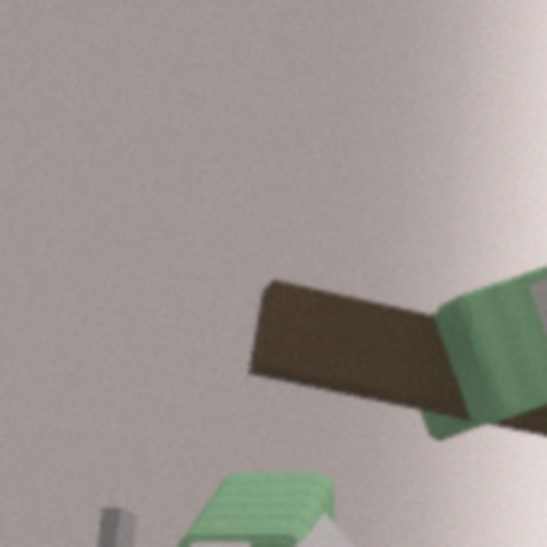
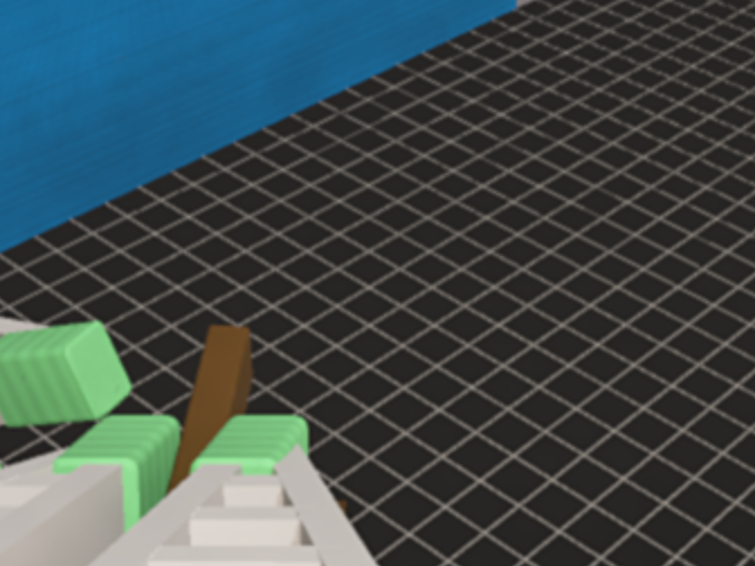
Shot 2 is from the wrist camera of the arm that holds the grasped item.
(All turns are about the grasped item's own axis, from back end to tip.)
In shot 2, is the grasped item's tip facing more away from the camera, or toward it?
Away
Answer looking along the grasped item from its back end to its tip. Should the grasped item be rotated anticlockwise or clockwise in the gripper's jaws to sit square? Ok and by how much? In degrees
Anticlockwise, 4°
